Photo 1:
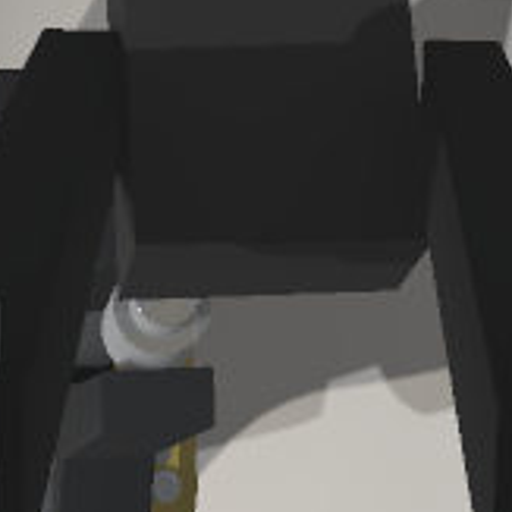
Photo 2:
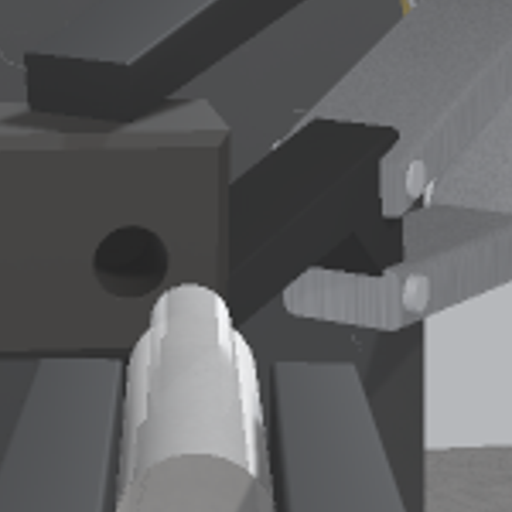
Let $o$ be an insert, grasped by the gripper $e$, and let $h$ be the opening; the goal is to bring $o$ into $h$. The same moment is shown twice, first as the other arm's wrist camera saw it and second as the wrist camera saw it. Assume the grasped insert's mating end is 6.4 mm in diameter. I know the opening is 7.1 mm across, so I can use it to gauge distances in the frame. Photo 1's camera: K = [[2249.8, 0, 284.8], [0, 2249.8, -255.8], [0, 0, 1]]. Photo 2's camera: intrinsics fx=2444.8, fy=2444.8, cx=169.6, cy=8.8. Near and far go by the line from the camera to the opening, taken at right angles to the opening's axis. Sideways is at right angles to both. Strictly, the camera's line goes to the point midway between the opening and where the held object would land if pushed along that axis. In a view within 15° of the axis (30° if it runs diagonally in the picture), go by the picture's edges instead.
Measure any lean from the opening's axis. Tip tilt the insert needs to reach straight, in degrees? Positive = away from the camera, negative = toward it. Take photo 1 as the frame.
+9°
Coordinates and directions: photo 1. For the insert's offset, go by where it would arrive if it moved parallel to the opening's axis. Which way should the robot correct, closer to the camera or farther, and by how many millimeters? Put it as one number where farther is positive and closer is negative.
+2.1 mm
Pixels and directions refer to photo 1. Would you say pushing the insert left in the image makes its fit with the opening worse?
Yes
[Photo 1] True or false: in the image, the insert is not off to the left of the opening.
False
